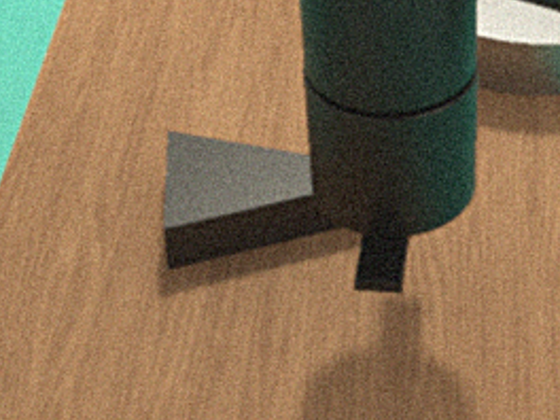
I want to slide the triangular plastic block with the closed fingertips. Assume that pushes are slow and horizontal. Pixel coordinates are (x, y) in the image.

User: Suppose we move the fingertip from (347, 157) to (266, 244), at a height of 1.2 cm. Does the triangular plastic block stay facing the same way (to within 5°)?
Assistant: No
